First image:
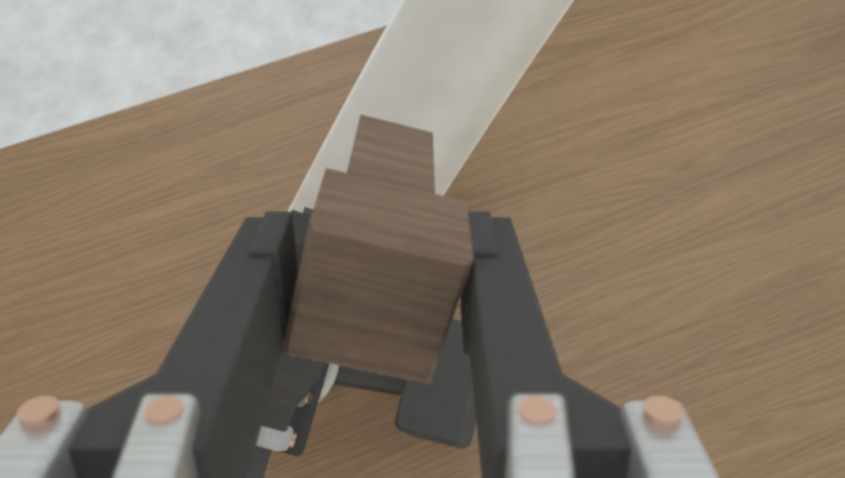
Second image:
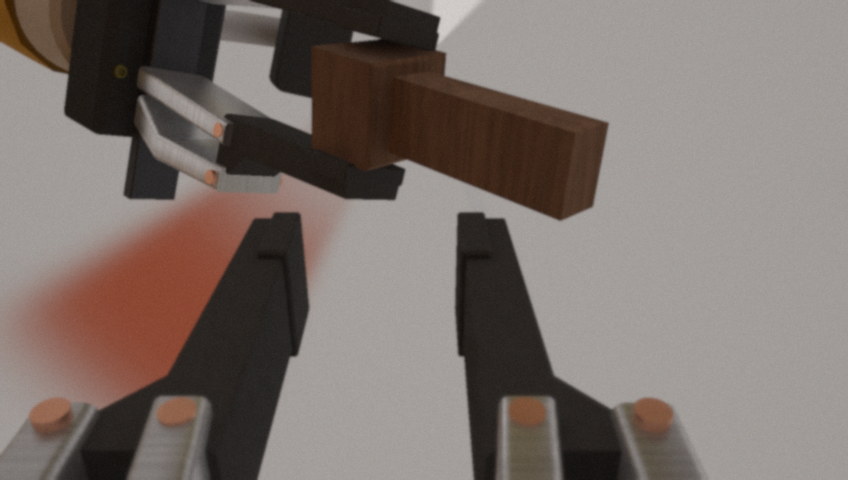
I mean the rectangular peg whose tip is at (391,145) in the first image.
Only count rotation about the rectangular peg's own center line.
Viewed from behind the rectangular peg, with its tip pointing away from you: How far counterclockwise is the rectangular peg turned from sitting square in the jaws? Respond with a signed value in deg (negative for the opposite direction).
-15

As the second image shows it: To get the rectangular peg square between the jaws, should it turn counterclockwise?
No

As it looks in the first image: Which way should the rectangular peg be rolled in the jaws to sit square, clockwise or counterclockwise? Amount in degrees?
Counterclockwise, 15°

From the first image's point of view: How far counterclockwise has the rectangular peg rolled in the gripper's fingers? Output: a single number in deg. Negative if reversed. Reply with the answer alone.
-15
